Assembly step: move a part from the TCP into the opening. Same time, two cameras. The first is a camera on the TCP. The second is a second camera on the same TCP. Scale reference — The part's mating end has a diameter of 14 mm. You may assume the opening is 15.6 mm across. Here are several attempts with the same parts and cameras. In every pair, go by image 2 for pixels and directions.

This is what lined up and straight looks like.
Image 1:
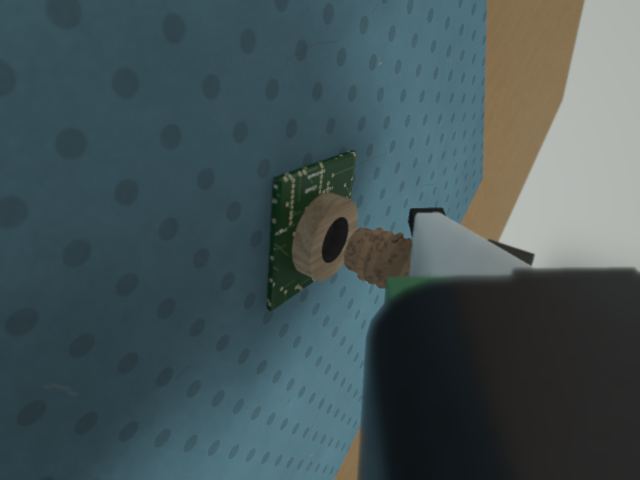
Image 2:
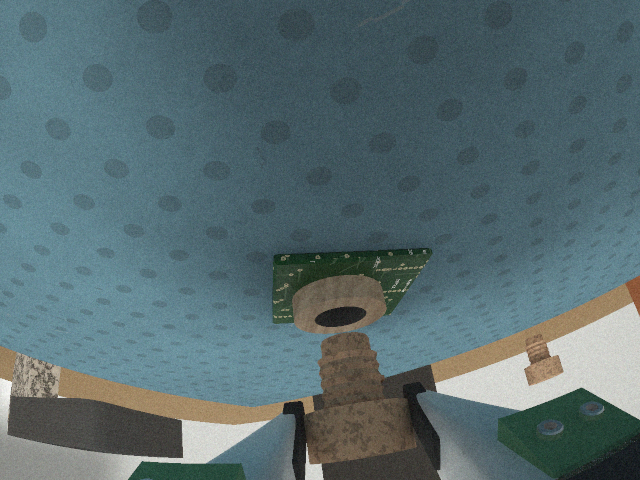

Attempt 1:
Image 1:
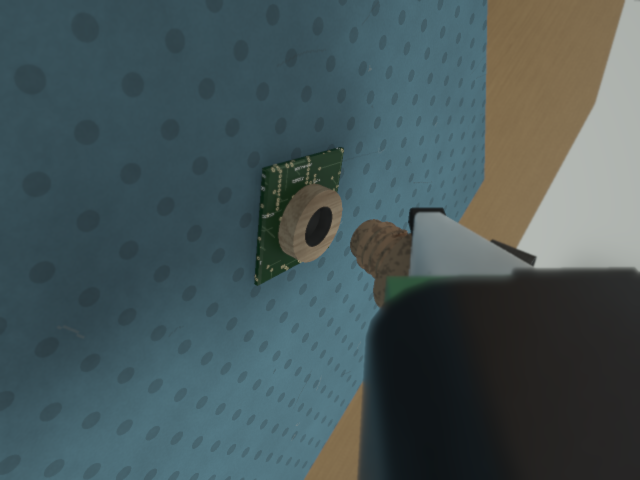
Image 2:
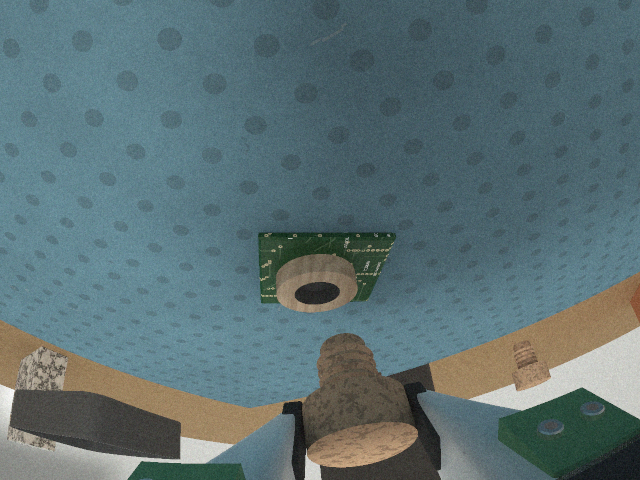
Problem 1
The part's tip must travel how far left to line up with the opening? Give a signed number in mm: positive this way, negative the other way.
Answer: 6.0

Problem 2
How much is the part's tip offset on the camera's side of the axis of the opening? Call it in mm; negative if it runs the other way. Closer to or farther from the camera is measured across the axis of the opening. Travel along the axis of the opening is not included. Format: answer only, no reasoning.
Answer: 1.7

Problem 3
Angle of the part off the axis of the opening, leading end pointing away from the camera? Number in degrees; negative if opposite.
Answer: 17

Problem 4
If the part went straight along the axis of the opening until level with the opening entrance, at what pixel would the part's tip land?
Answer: [334, 289]

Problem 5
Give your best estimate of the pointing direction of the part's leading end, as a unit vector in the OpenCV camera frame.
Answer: [-0.12, -0.55, 0.83]

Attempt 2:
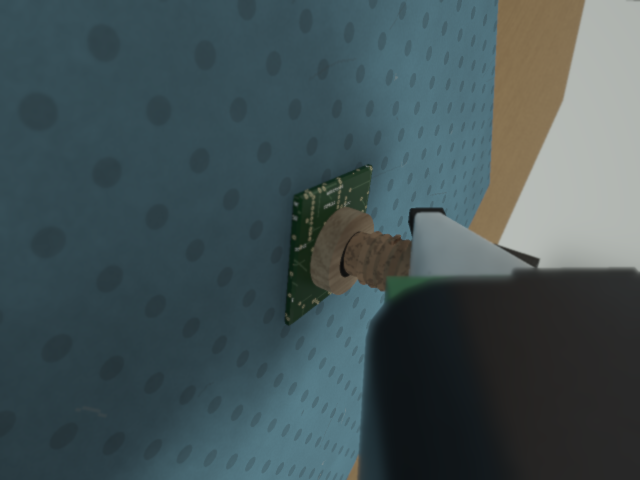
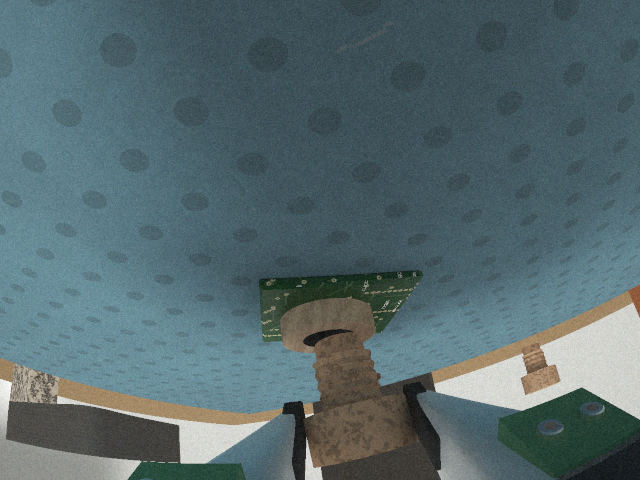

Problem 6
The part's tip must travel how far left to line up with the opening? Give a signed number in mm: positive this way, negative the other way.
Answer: 2.2

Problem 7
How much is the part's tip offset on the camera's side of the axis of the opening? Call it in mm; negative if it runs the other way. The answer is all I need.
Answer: 1.2

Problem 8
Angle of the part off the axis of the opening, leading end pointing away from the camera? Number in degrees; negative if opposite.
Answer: 0

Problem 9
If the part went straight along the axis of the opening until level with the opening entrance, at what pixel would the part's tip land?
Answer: [336, 336]

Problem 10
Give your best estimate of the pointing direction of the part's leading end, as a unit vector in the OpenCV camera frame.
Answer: [-0.21, -0.79, 0.57]

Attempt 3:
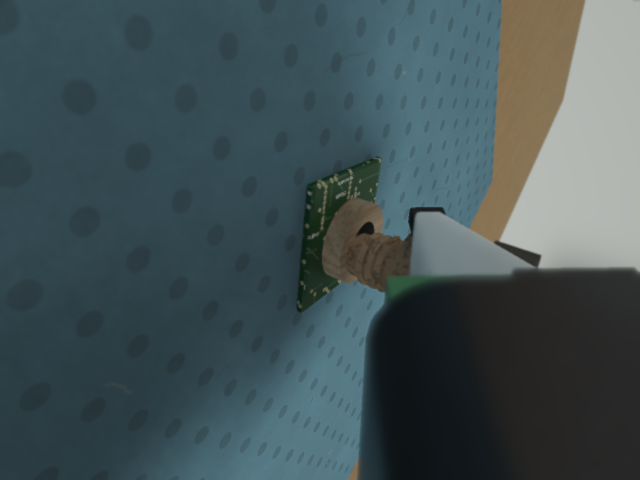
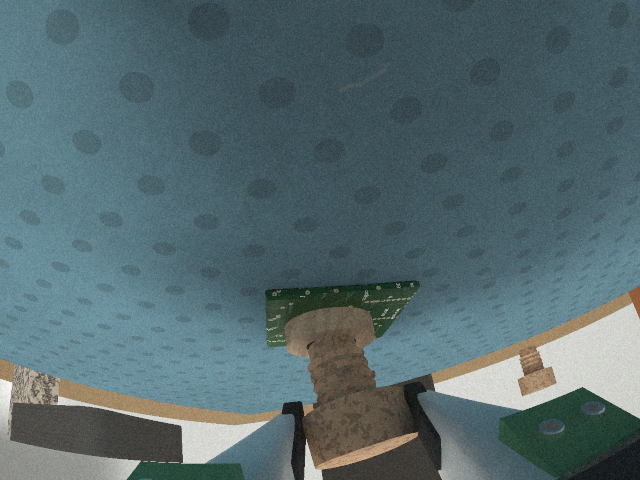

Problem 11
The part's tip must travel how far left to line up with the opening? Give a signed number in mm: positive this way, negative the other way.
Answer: -0.2

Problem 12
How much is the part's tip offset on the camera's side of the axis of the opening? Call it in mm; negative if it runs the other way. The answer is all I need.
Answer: 5.1

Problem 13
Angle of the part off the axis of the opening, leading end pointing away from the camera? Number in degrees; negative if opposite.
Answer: 7

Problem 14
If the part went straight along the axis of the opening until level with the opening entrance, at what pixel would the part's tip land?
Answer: [329, 339]

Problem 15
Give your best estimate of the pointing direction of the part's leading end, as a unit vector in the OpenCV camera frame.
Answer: [-0.27, -0.70, 0.66]

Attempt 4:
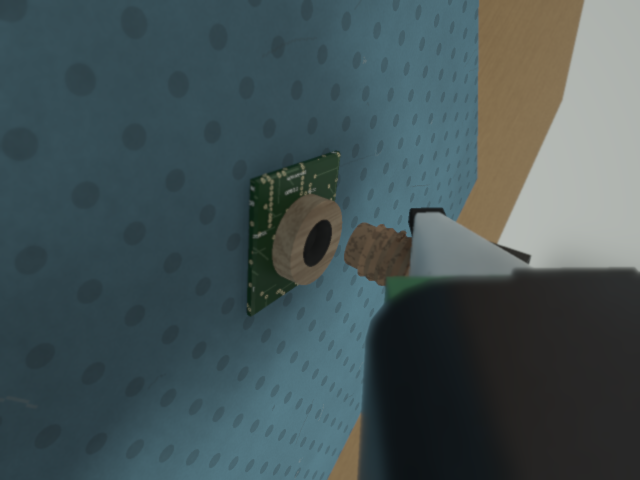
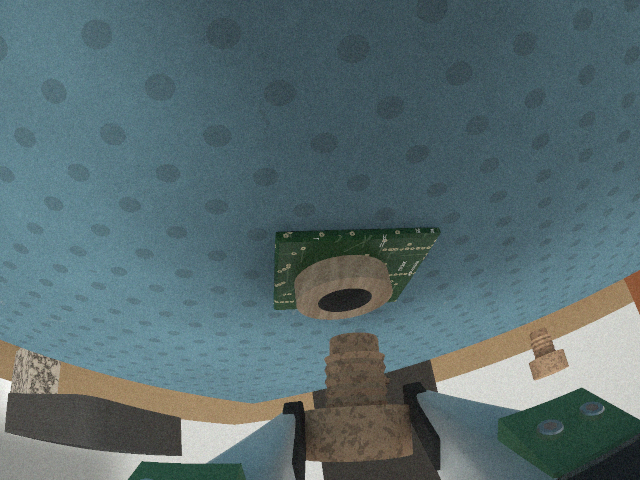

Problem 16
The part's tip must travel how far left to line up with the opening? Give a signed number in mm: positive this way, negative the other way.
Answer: 0.5

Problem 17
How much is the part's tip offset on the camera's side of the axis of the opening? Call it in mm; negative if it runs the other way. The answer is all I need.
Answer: -5.5

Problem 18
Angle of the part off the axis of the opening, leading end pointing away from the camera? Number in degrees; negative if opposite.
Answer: -2

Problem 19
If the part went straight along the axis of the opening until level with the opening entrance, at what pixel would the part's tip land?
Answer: [348, 308]

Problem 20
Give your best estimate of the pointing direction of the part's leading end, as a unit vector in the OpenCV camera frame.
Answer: [-0.02, -0.85, 0.53]
